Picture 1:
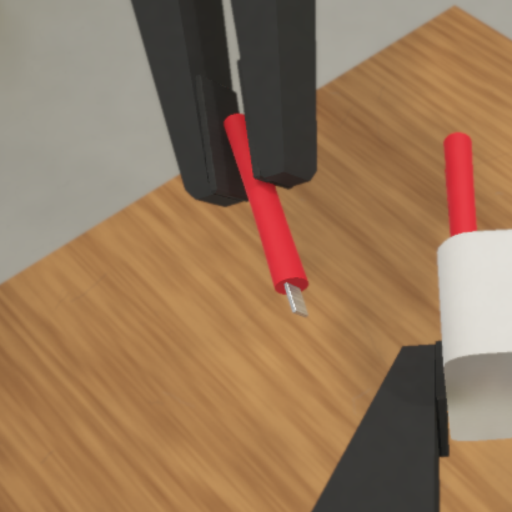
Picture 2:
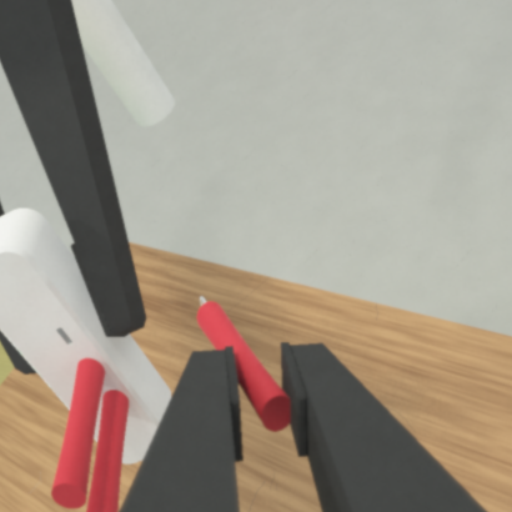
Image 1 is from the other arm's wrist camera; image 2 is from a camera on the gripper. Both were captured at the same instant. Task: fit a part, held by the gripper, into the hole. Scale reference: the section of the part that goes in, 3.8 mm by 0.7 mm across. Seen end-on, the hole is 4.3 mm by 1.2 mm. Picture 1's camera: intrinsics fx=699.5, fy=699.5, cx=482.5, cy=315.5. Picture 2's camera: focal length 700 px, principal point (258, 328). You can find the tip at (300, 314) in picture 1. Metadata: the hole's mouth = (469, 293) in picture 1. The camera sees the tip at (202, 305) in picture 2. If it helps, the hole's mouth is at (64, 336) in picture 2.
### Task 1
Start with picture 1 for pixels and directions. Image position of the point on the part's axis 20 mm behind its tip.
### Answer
(267, 209)

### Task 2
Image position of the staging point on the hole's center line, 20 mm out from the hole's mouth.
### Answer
(461, 178)

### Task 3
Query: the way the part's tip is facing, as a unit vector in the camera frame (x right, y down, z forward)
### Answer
[0.36, 0.87, -0.32]

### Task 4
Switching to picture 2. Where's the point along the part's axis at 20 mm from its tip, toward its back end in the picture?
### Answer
(237, 355)

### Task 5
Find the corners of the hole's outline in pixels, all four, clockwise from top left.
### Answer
(55, 329), (60, 327), (73, 343), (68, 345)

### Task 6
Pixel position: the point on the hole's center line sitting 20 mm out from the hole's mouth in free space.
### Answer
(48, 405)

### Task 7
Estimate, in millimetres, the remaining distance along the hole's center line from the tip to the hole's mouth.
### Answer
0 mm

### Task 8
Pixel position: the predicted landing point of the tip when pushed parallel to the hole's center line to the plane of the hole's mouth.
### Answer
(202, 304)

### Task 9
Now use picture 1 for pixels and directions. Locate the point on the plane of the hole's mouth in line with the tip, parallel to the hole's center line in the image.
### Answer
(300, 316)

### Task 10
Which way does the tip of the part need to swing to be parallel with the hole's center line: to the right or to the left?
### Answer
Left

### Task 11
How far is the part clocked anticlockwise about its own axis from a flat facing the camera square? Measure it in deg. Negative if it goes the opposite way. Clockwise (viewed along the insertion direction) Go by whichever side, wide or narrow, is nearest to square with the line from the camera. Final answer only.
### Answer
-26

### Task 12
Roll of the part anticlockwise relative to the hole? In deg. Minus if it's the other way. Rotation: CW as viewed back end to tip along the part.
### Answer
-20

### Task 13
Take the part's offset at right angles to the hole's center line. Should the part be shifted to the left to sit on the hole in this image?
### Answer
No

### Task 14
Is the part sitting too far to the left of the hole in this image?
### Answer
Yes

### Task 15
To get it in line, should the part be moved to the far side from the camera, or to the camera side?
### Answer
To the camera side, 8 mm.

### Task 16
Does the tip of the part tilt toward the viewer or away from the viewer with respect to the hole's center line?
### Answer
Toward

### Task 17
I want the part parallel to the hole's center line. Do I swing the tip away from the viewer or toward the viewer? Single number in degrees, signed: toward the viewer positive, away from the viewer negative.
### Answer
-3

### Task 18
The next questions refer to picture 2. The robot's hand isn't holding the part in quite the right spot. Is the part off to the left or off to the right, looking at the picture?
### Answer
It's off to the right.

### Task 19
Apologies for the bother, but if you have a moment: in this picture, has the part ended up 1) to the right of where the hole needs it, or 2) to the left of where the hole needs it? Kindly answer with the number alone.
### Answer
1
